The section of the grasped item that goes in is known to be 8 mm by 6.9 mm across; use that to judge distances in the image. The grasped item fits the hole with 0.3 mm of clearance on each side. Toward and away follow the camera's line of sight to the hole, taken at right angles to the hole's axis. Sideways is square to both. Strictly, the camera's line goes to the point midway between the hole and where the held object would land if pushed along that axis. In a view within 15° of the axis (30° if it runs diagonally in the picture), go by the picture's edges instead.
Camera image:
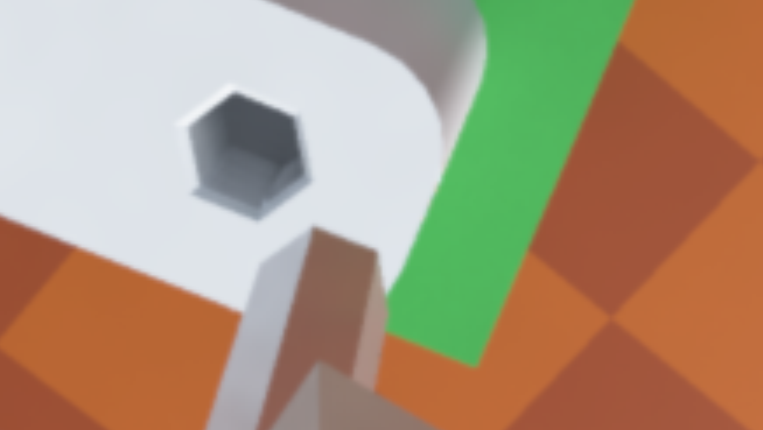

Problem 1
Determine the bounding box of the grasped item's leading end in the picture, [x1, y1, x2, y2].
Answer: [270, 233, 379, 336]
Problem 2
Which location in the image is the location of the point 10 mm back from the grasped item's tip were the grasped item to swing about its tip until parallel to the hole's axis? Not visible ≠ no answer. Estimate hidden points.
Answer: (290, 355)
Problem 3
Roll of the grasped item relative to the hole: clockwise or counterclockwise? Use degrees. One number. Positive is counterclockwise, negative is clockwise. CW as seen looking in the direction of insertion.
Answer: -2
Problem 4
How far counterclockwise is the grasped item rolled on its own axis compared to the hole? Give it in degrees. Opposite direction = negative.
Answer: -2
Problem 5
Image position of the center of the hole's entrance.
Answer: (244, 153)
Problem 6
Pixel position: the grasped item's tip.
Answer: (325, 285)
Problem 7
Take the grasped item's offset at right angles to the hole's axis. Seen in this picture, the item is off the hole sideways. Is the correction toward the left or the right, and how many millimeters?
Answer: Toward the left, 8.5 mm
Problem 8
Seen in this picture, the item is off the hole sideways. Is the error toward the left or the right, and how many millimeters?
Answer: Toward the right, 8.5 mm
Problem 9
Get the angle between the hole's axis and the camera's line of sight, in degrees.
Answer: 23°
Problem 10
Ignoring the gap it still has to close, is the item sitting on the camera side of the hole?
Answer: Yes
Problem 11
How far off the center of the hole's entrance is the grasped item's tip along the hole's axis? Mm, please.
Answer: 27.2 mm
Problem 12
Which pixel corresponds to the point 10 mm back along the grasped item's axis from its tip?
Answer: (307, 356)
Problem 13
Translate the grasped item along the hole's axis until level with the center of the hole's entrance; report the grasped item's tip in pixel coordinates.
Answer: (400, 135)
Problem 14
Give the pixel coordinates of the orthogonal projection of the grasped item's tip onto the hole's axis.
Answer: (141, 305)
